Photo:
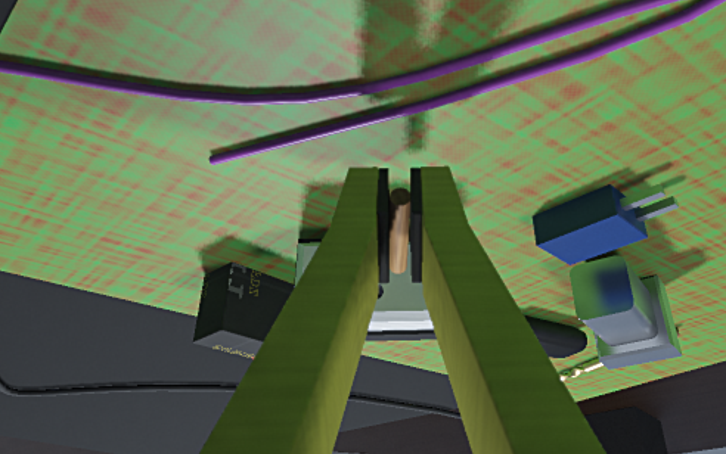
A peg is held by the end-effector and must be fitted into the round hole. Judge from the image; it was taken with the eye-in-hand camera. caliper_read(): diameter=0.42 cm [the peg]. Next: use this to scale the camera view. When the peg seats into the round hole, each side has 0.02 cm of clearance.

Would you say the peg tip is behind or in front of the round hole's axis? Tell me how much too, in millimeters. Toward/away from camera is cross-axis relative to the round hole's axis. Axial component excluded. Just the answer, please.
In front, 1 mm

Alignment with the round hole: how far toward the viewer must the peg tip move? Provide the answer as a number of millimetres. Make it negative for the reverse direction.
-1

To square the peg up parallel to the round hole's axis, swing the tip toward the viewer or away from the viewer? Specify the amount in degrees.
Away, 0.2°

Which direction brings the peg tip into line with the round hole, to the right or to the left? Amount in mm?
Left, 6 mm

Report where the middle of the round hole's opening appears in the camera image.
[374, 291]

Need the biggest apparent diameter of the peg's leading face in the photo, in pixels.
18 px

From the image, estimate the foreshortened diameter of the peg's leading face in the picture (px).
16 px

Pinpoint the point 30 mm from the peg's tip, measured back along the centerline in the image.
[400, 199]

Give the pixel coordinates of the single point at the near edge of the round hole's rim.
[374, 299]

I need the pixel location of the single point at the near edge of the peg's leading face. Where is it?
[398, 273]

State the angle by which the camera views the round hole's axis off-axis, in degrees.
23.1°

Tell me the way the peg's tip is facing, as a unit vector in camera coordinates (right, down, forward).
[-0.06, 0.58, 0.82]

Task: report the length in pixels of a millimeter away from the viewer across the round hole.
3.7

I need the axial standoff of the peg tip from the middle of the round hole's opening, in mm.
18 mm

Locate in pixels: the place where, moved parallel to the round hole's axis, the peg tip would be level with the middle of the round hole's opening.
[397, 295]
